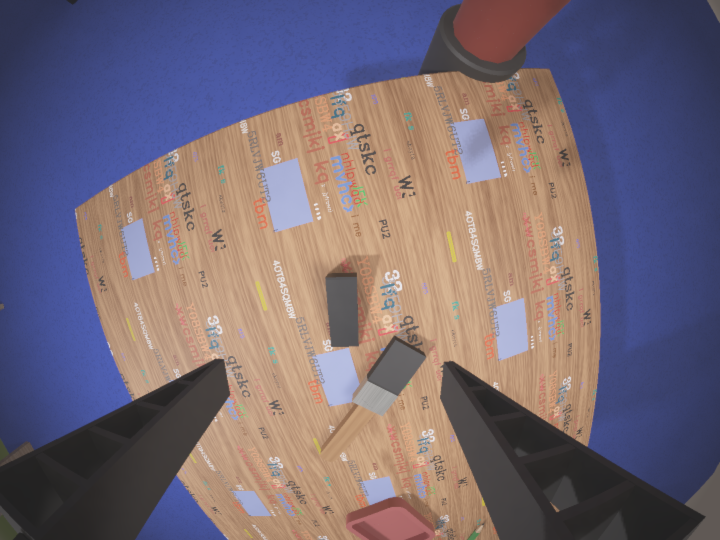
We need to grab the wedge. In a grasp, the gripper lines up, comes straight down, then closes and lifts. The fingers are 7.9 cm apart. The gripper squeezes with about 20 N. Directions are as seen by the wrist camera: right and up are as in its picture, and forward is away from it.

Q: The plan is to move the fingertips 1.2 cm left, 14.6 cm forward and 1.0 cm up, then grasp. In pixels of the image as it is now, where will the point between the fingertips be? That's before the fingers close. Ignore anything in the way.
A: (332, 306)

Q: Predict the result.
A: It's held firmly, and lifts cleanly.

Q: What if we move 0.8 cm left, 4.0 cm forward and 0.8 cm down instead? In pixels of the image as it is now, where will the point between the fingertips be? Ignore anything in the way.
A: (322, 368)

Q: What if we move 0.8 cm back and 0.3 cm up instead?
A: (328, 383)

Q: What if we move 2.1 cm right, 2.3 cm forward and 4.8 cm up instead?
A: (386, 250)

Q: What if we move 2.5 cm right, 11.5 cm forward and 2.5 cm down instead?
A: (380, 358)

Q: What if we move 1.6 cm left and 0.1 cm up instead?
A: (287, 378)

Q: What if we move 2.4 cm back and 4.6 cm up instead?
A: (320, 247)

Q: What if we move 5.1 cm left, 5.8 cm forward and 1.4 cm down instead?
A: (253, 365)

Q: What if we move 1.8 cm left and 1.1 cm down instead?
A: (283, 409)
